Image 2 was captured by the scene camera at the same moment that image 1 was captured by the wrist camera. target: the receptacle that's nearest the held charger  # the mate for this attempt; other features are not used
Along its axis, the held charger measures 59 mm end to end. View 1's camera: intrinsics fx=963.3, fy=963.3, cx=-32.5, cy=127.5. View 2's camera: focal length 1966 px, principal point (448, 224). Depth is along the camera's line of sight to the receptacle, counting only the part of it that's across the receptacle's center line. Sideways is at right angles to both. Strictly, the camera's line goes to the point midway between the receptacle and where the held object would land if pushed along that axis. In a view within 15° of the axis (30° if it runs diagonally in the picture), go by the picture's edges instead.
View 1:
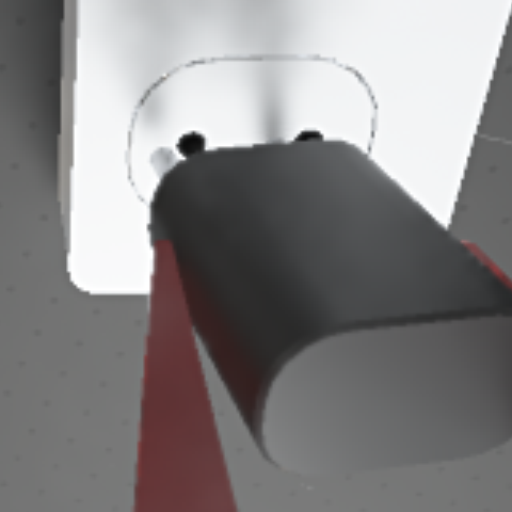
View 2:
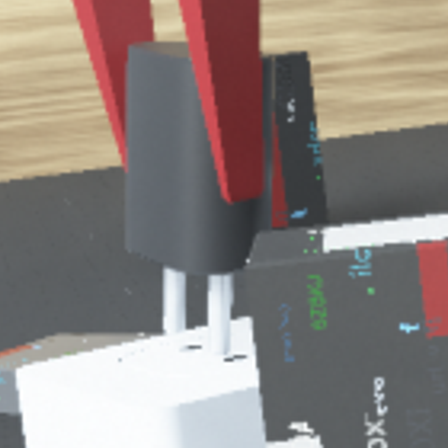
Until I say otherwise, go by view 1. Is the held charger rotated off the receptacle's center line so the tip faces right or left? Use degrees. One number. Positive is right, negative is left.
-8.9

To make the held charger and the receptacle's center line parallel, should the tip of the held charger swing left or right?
Right
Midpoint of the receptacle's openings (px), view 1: (249, 143)
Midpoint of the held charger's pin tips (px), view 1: (218, 152)
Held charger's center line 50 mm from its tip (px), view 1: (370, 348)
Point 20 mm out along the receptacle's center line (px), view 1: (283, 216)
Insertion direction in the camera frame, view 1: [0.00, -0.52, 0.86]
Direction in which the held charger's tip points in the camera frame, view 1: [-0.12, -0.43, 0.89]
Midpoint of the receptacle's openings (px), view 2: (212, 353)
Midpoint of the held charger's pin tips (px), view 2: (196, 342)
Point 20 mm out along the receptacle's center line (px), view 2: (199, 253)
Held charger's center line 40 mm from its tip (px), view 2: (199, 144)
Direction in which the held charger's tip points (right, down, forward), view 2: [-0.04, 0.98, 0.19]
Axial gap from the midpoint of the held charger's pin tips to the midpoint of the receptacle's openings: 1.6 mm
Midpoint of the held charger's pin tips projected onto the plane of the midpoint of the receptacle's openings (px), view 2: (197, 350)
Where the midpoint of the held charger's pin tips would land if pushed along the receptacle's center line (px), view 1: (215, 147)

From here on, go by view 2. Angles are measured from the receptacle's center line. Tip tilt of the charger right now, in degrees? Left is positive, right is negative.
+7.8°

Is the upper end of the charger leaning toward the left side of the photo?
No

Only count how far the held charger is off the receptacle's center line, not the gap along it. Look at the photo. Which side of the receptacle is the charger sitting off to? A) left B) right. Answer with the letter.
A

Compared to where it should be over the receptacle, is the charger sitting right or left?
left
